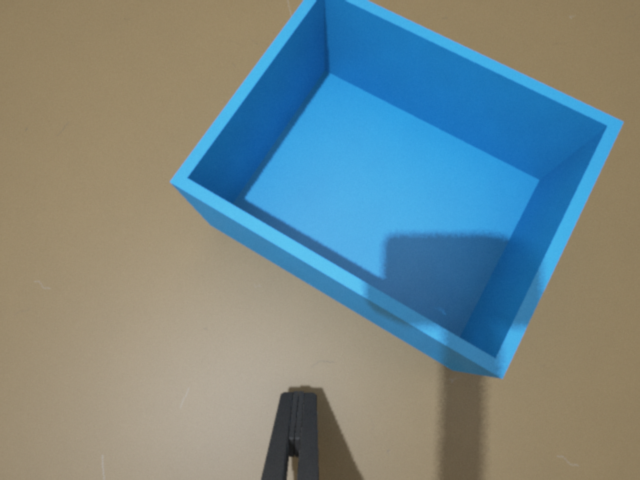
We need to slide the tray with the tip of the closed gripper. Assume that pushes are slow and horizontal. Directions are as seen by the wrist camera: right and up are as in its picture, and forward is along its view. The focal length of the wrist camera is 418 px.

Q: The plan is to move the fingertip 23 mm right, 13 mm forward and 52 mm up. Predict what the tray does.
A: It slides along with almost no turn.
